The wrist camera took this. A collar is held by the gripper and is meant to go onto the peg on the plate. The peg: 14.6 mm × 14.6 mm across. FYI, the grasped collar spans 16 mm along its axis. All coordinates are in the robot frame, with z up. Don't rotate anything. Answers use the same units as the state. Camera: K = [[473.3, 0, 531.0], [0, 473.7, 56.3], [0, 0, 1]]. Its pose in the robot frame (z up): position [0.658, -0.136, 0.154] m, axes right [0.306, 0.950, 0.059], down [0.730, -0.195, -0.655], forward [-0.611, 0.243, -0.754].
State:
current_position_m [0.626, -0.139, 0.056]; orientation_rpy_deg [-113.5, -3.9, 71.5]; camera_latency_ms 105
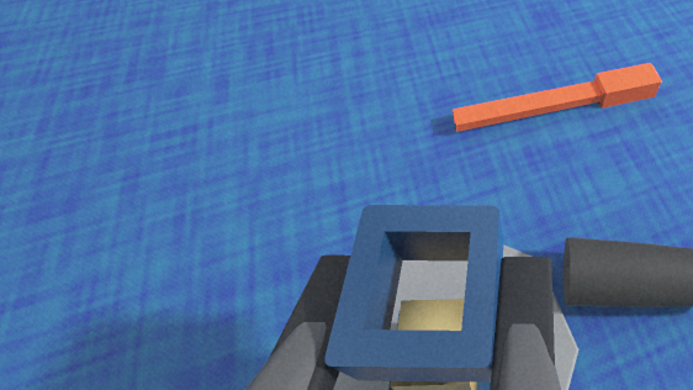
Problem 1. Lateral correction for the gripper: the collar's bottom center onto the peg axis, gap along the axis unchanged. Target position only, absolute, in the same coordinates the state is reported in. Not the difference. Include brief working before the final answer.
Now at [0.626, -0.139, 0.056]
Move by [0.005, -0.002, 0.000]
x: 0.626 + 0.005 = 0.631
y: -0.139 - 0.002 = -0.141
z: 0.056 + 0.000 = 0.056
=> [0.631, -0.141, 0.056]
